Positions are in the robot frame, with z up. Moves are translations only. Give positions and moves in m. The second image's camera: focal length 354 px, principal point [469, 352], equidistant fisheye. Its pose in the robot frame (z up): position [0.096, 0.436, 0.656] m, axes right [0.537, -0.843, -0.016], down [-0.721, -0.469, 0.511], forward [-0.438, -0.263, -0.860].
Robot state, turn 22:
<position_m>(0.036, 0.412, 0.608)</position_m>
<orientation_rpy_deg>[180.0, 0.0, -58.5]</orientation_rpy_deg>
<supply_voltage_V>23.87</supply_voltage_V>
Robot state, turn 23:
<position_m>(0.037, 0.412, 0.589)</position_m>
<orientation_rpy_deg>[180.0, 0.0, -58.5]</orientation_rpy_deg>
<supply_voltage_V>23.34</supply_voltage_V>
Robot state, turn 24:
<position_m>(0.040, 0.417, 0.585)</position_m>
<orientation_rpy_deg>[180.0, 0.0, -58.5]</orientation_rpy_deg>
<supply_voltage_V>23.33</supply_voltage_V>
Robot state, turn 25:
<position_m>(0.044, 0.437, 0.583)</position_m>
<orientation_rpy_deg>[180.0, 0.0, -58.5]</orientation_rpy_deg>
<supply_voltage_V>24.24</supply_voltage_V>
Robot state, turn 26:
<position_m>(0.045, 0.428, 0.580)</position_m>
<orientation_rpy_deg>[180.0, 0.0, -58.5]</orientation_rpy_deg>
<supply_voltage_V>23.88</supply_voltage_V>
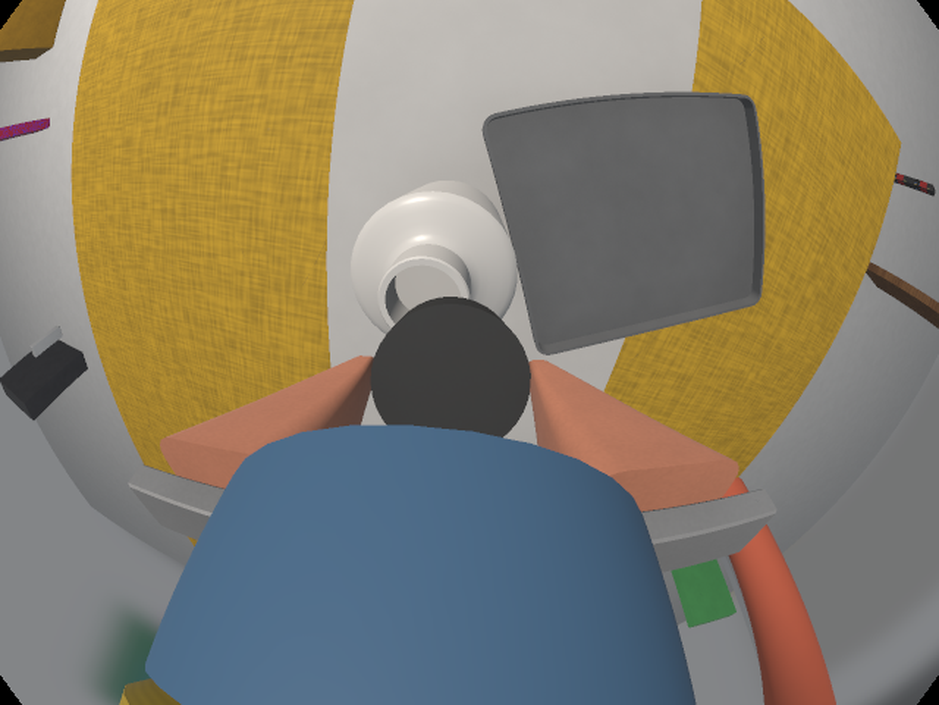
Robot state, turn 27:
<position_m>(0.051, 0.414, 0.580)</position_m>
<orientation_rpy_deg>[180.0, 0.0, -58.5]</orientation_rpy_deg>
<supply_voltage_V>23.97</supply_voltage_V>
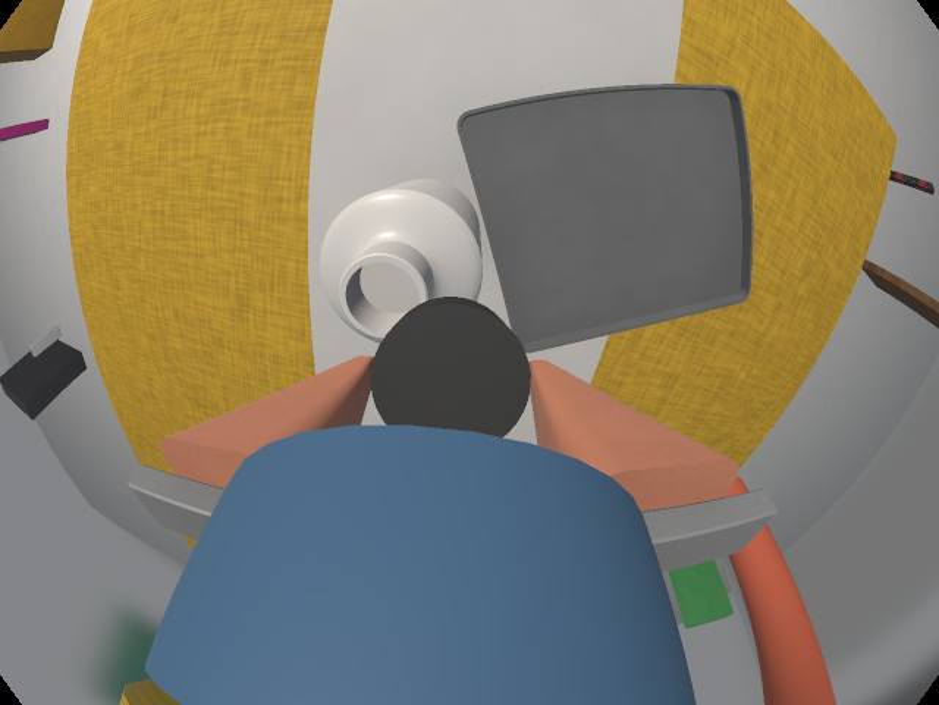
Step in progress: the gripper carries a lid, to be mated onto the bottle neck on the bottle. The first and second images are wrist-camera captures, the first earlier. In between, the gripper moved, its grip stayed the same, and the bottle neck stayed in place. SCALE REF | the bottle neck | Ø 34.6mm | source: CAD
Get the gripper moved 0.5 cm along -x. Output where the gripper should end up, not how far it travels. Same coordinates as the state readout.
(0.046, 0.414, 0.580)
